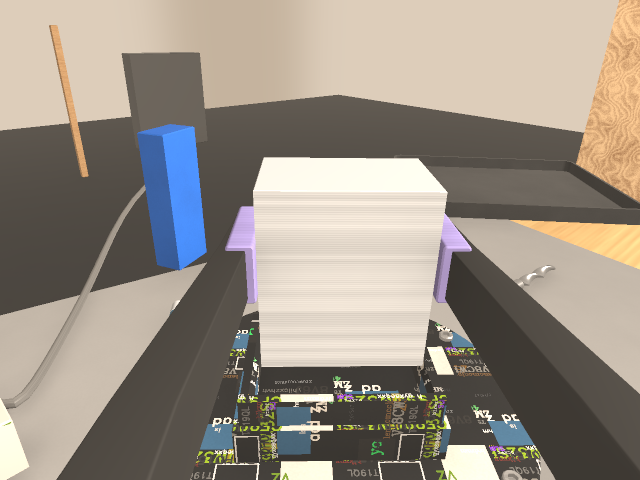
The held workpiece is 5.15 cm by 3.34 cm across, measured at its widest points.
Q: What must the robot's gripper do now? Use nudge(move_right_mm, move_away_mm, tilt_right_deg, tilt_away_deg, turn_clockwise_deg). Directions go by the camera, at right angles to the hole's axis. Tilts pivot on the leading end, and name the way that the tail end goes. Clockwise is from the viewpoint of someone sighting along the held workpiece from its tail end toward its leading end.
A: nudge(0.0, 0.4, 0, 0, 0)
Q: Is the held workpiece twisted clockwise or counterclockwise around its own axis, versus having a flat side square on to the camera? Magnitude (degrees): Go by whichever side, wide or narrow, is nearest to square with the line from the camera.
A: Counterclockwise, 5.4°
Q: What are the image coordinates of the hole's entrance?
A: [337, 351]
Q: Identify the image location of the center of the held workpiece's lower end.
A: [338, 334]
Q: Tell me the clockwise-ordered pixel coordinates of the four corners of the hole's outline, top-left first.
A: [264, 321], [404, 320], [428, 389], [254, 390]
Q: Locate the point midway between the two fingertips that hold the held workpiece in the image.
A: [340, 232]
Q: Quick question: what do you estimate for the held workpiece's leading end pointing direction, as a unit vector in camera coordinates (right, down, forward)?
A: [-0.02, 0.91, 0.42]
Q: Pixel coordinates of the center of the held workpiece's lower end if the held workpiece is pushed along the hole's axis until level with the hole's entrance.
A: [338, 352]
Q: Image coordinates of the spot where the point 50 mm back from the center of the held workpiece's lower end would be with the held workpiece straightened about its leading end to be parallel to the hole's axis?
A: [344, 200]
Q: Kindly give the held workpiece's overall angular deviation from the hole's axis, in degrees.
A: 0.1°
